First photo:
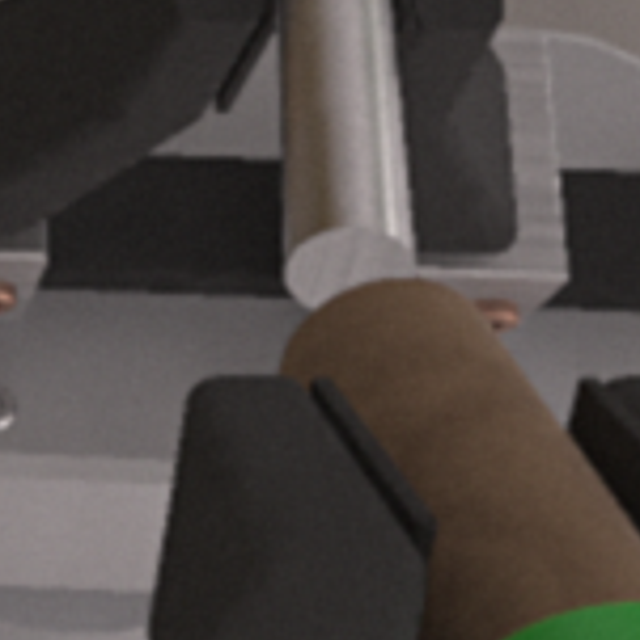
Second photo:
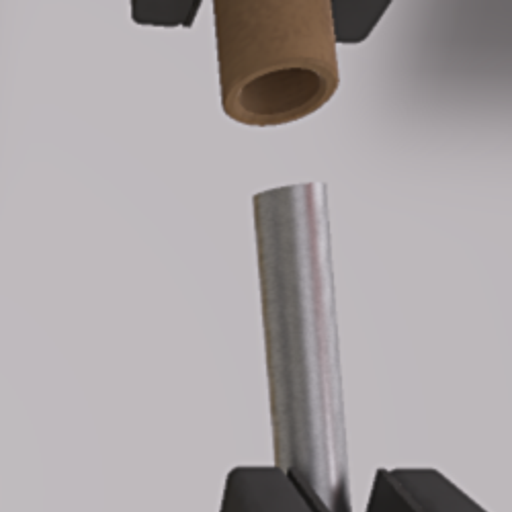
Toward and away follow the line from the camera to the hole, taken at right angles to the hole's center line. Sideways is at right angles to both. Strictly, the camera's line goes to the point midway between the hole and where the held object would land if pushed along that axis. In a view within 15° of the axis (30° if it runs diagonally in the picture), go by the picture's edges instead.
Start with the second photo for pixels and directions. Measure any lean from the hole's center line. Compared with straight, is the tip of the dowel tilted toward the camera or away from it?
The tip is tilted 20° toward the camera.

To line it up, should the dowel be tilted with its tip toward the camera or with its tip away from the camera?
Tilt it 20° with its tip away from the camera.

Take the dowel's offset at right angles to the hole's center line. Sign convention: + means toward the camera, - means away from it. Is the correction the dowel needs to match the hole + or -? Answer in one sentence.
The correction is +.

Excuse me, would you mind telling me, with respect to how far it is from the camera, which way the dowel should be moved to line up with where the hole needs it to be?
Nearer the camera

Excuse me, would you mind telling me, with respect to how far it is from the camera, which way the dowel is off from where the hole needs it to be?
Too far from the camera
